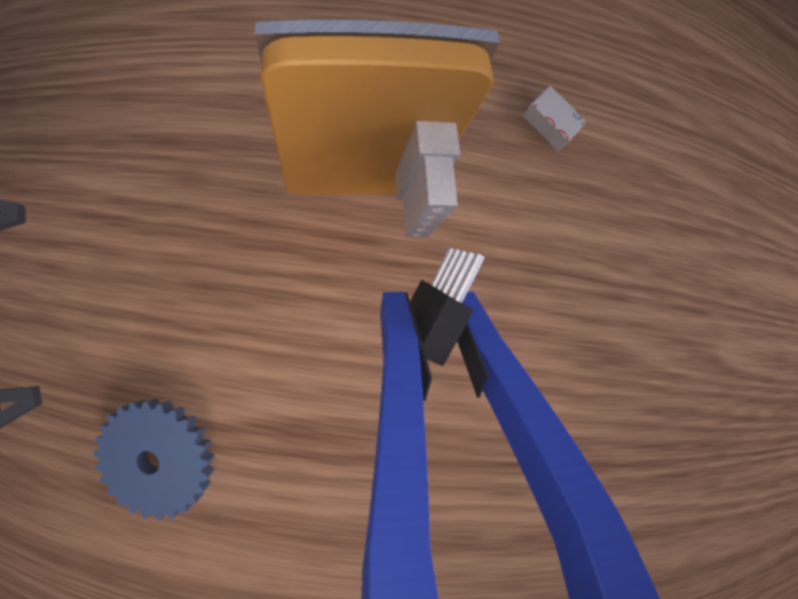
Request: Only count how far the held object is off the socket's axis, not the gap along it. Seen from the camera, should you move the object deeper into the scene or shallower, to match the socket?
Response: Deeper

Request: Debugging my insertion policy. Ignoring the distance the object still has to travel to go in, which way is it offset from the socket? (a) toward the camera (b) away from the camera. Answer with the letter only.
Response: a

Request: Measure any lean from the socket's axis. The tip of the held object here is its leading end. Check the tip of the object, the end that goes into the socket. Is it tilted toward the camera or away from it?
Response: Toward the camera

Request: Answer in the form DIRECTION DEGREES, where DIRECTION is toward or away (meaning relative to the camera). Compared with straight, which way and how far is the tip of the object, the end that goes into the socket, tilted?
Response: toward 8

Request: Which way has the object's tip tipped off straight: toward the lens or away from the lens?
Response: Toward the lens, by 8°.

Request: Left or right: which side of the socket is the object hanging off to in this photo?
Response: right

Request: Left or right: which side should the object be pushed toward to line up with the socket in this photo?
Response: left

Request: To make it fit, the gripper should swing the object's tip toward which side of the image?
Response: Left

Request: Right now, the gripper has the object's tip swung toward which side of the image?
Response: Right

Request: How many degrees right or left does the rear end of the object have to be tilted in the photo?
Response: 30° right.
